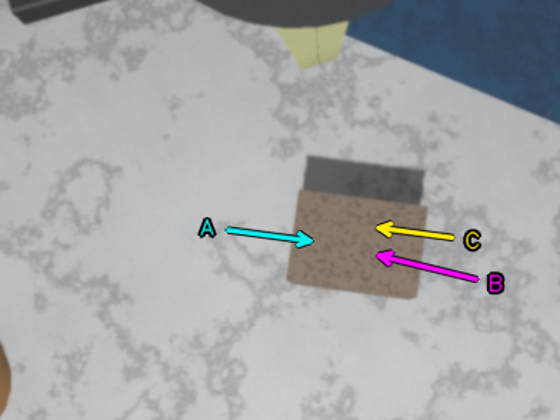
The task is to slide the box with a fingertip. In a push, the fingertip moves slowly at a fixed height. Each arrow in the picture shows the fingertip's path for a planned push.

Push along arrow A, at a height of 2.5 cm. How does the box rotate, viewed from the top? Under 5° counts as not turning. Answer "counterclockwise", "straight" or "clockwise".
straight
